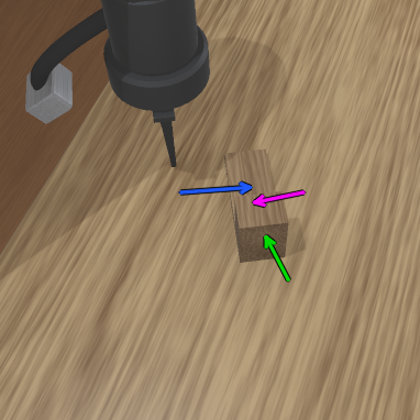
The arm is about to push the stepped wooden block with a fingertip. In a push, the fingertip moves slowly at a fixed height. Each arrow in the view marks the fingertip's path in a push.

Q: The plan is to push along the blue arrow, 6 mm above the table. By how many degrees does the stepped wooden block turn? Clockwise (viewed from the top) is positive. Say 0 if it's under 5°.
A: 21
